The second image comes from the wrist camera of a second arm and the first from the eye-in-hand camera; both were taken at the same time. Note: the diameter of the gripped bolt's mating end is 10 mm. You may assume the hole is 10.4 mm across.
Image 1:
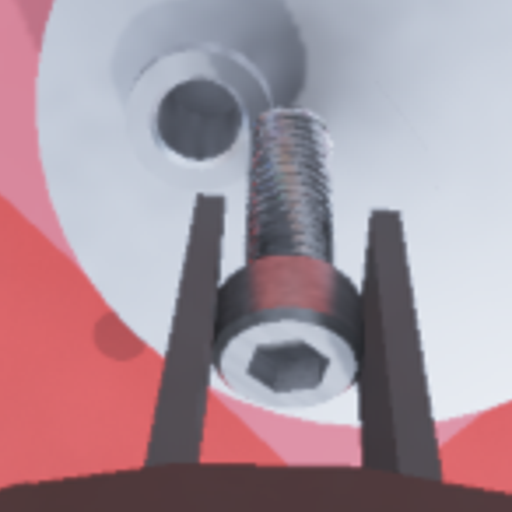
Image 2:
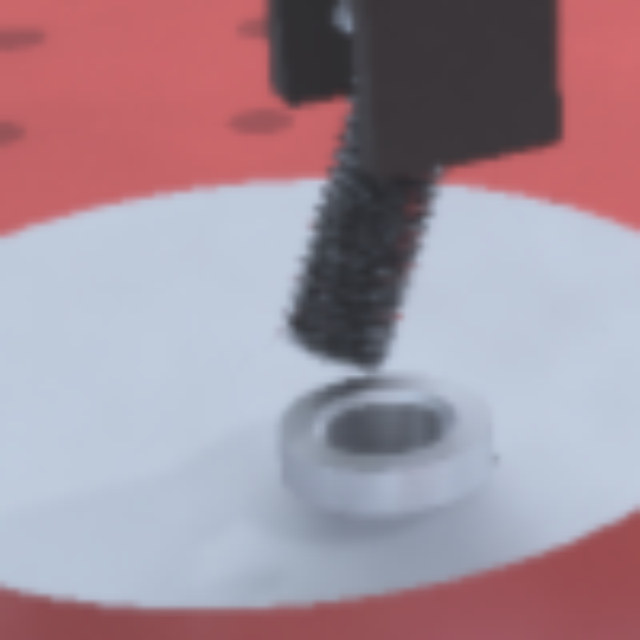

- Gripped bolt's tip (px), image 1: (289,136)
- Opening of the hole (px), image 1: (198,122)
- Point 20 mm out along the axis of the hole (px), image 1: (186,178)
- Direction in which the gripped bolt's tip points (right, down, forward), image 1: [0.06, -0.68, 0.74]
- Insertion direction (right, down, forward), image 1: [0.08, -0.34, 0.94]
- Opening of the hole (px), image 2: (385,421)
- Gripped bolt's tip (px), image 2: (332,350)
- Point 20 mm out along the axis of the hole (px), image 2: (369,201)
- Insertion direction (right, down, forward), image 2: [-0.01, 0.89, 0.46]
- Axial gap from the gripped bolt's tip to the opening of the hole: 2 mm
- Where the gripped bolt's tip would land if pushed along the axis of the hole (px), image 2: (333,370)
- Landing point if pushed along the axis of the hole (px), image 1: (290,131)

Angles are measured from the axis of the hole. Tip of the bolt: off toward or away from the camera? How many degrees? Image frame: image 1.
Toward, 22.5°

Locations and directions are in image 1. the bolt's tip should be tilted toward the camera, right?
no

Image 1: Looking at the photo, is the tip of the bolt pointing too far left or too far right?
It's pointing too far left.

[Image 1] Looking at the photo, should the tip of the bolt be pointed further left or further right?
It should be pointed further right.
